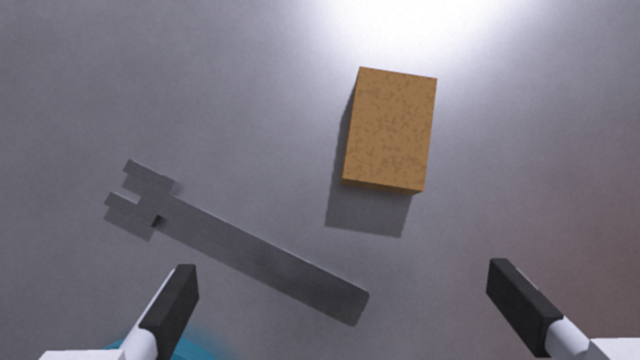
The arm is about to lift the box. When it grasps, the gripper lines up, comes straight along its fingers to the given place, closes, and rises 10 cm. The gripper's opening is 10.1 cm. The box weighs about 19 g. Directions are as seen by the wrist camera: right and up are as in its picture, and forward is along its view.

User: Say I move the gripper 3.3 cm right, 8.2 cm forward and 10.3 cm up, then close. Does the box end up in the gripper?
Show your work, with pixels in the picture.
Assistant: Open fingertips: [304, 59] and [482, 57]
Their height above the table: 3.3 cm
Way in: clear.
Between the pads: nothing. They close 0.7 cm short of it.
Answer: No.
